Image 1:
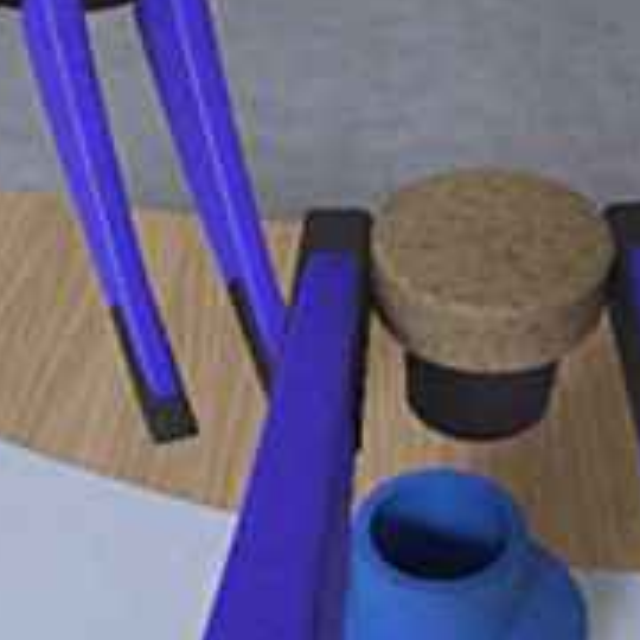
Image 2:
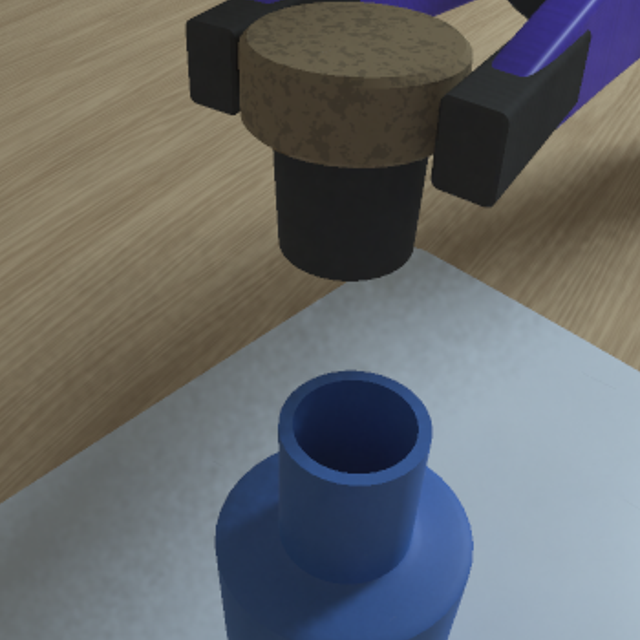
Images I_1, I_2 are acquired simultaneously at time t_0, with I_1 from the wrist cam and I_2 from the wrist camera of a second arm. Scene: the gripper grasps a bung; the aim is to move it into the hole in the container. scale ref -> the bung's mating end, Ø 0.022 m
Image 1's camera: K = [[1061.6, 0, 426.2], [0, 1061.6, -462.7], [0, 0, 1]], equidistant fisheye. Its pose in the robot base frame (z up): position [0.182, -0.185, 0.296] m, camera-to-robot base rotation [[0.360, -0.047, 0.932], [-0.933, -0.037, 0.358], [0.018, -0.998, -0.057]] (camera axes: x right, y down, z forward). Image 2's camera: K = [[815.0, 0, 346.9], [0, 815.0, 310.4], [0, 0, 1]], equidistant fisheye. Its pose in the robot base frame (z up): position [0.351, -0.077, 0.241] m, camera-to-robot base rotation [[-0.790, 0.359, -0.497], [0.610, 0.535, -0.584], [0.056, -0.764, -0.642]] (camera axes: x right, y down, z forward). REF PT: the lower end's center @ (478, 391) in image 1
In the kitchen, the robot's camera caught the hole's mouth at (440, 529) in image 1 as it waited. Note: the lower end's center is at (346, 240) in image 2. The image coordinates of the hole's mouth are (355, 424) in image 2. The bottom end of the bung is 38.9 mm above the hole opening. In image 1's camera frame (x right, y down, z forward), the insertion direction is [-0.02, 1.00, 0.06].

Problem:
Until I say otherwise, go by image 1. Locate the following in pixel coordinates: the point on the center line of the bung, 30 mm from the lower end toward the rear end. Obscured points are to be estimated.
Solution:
(492, 247)
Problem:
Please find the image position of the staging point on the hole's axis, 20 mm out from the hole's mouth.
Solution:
(443, 464)
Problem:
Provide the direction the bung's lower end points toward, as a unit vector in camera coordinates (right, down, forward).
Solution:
[-0.04, 1.00, 0.06]
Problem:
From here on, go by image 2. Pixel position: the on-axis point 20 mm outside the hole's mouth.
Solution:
(363, 343)
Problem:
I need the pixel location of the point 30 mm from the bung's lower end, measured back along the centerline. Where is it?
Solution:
(355, 54)
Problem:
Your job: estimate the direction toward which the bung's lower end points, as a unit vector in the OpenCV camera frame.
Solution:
[-0.04, 0.77, 0.64]
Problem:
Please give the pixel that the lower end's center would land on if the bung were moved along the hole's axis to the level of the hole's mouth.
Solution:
(334, 415)
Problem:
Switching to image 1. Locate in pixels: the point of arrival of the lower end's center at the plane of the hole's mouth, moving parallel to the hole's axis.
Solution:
(467, 528)
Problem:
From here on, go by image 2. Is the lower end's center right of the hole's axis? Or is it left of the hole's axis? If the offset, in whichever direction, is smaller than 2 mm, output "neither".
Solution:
Left
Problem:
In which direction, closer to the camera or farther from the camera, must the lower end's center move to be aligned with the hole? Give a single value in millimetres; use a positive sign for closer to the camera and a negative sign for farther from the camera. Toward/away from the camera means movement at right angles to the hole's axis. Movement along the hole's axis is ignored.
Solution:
1.9
